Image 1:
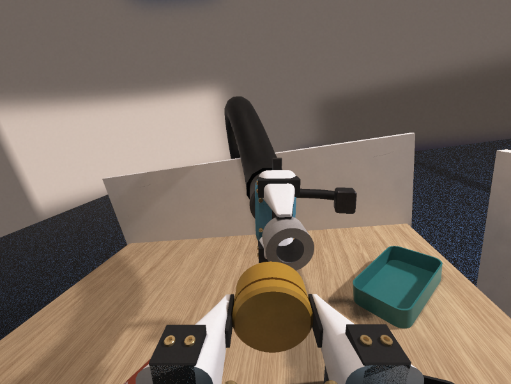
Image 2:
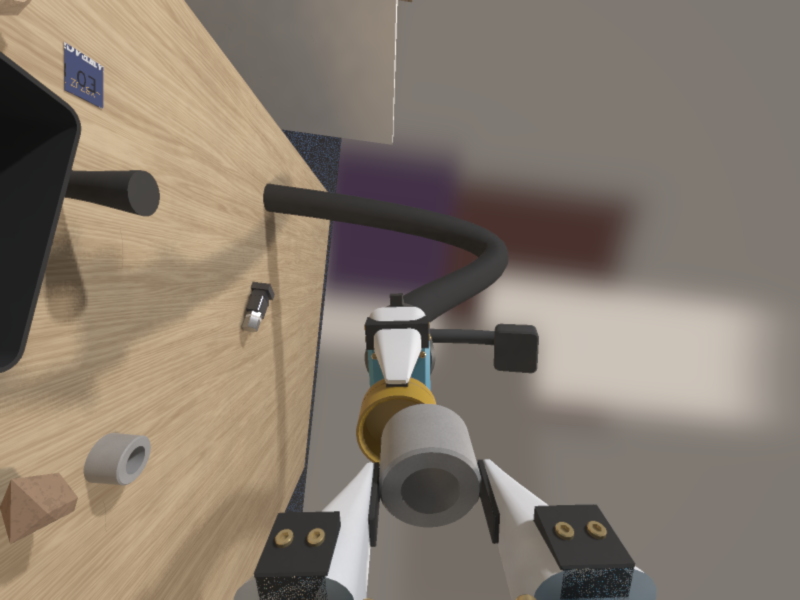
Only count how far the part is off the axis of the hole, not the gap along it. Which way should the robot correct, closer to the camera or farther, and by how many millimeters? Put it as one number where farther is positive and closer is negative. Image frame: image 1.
+10 mm
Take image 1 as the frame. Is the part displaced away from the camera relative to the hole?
No
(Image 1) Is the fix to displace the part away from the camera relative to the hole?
Yes
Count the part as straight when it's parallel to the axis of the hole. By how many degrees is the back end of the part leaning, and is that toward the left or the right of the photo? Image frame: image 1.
5.4°, toward the left.
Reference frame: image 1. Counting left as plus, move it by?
18 mm
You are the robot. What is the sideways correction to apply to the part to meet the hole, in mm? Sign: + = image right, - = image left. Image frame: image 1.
-18 mm
